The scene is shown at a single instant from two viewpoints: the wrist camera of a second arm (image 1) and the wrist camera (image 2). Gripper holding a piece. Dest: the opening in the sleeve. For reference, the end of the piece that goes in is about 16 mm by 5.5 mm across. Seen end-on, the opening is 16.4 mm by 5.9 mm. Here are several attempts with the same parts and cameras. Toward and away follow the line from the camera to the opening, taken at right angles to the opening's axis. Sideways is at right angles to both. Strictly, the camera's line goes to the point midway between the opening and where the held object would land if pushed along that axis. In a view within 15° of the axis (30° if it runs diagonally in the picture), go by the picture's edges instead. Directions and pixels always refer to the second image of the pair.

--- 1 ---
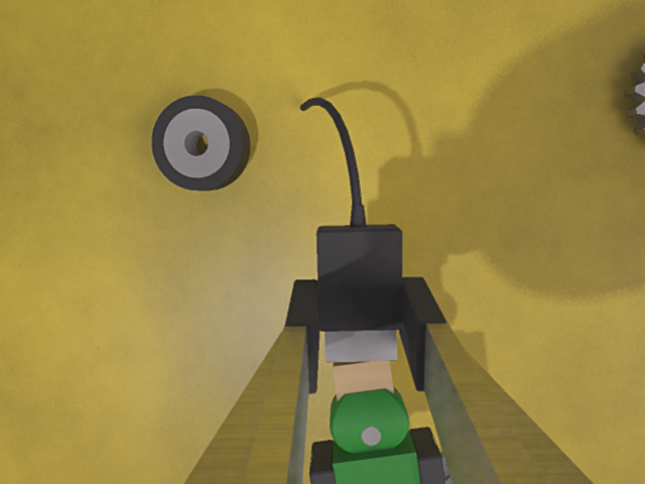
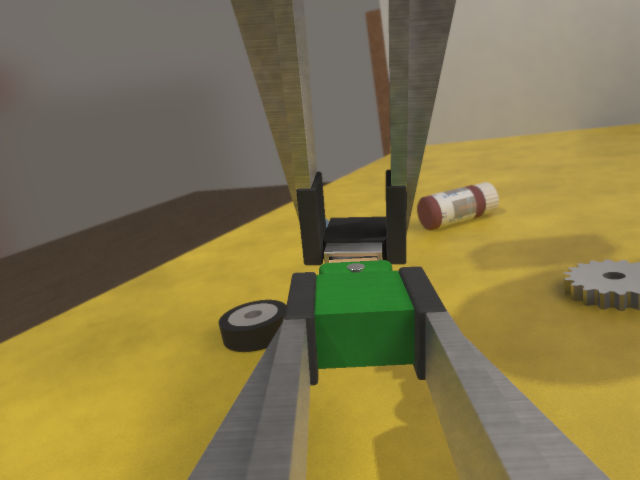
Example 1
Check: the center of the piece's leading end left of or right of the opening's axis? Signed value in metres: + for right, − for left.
0.000
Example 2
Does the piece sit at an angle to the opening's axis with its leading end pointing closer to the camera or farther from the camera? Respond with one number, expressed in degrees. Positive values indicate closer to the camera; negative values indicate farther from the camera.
-4.0
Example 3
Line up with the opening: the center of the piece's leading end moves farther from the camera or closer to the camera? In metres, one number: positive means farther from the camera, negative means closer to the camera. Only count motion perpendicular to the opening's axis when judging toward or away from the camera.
0.000
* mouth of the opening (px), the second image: (353, 264)
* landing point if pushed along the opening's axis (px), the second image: (353, 264)

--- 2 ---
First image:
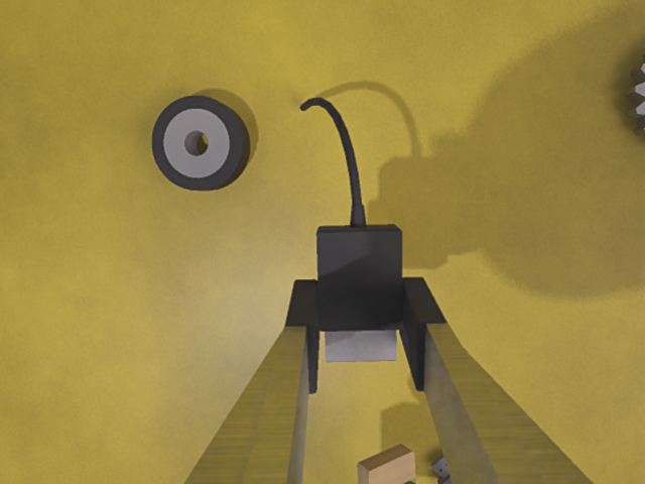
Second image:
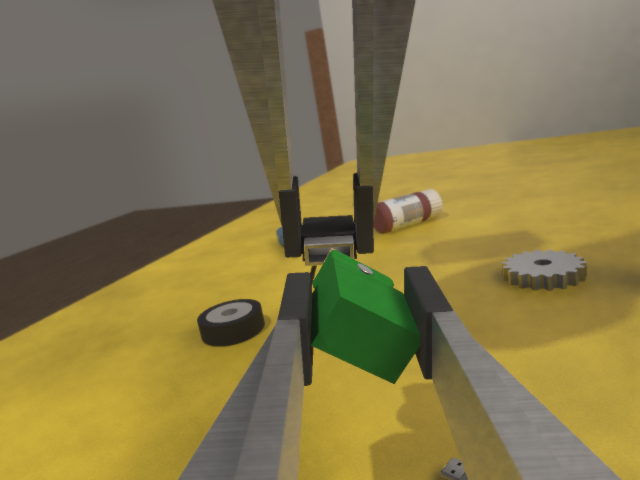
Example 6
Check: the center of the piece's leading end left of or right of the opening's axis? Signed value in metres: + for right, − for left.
0.007
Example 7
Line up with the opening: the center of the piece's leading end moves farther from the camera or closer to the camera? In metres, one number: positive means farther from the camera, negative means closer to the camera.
0.005
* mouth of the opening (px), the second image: (329, 254)
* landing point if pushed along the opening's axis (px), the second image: (344, 240)

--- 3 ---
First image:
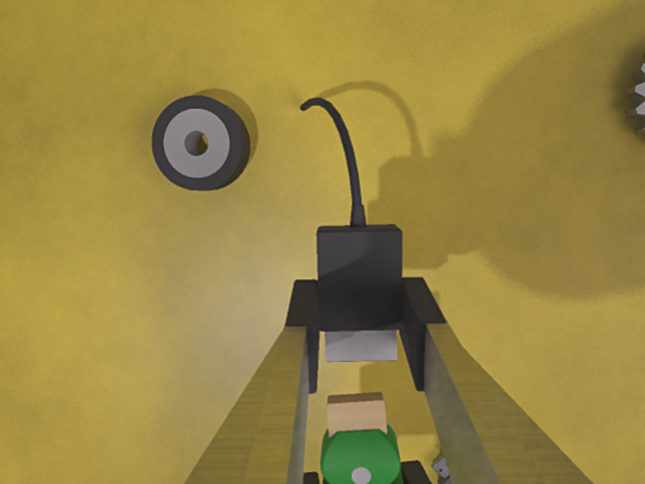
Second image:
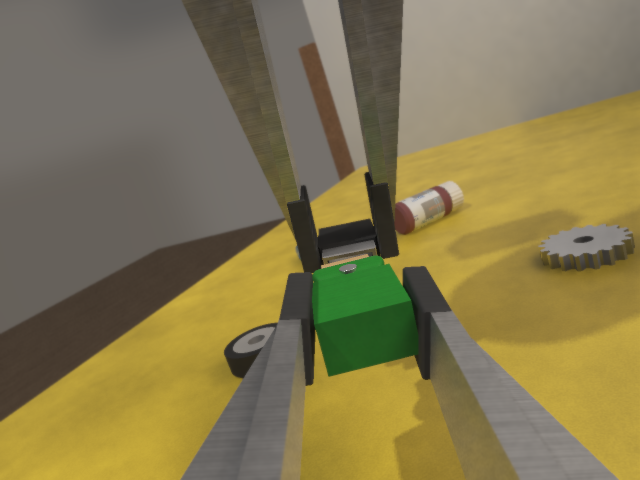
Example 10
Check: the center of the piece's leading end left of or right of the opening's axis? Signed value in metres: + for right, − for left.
-0.002
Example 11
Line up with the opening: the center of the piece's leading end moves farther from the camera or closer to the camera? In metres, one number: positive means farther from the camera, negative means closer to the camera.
0.003
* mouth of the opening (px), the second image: (351, 263)
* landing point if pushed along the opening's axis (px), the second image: (344, 256)

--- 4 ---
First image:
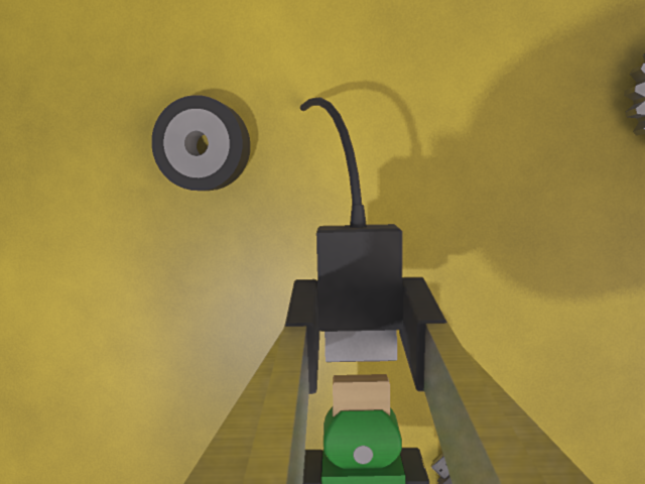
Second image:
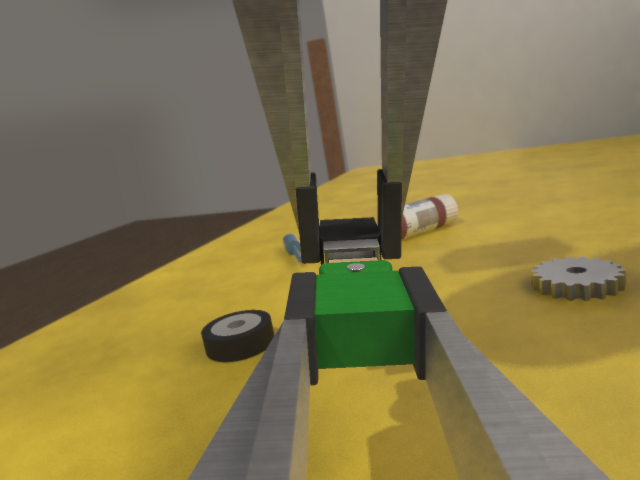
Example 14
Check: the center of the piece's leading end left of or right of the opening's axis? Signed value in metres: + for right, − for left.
0.000
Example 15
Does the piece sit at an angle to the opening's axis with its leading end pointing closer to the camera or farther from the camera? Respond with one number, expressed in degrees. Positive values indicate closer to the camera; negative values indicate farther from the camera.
0.0
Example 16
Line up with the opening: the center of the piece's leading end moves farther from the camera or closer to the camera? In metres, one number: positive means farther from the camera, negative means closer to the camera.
0.000
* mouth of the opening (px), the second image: (352, 259)
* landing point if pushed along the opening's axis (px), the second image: (352, 259)

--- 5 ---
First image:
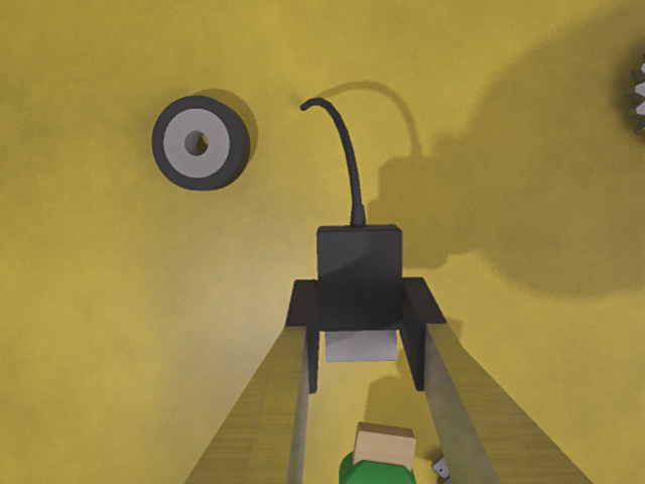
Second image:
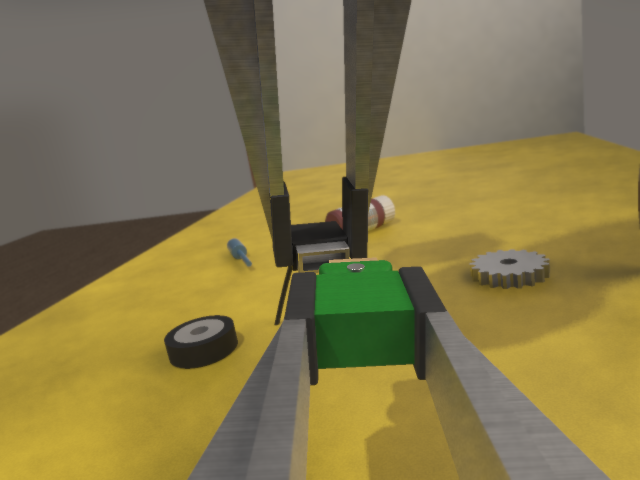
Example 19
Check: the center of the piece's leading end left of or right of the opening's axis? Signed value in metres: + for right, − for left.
0.008
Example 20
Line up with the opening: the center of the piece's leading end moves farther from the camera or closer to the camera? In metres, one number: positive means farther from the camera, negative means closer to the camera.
0.001
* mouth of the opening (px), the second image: (324, 261)
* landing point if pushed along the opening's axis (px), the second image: (341, 248)

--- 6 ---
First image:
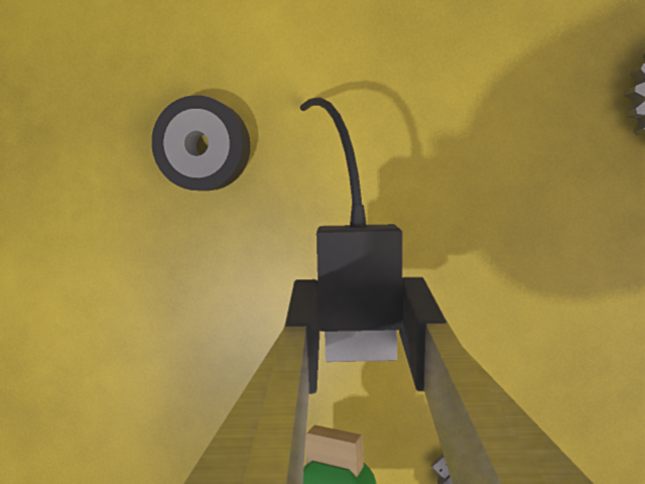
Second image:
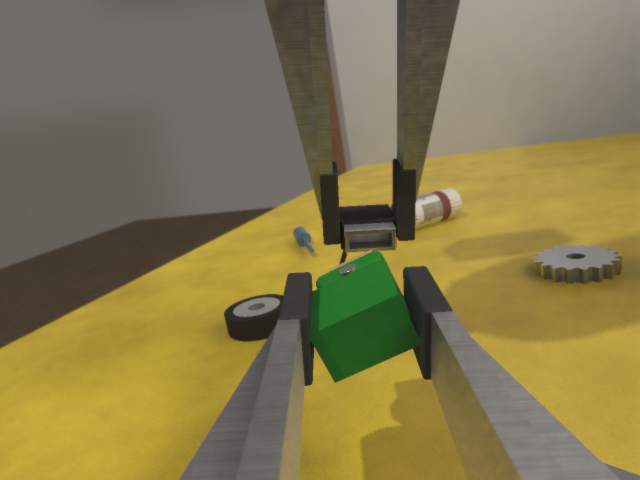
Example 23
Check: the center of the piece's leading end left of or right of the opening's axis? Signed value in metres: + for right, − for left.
-0.008
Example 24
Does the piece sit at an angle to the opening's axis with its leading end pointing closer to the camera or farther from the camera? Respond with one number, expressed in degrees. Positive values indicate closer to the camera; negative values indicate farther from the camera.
0.0
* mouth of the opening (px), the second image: (370, 240)
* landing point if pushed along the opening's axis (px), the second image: (349, 245)
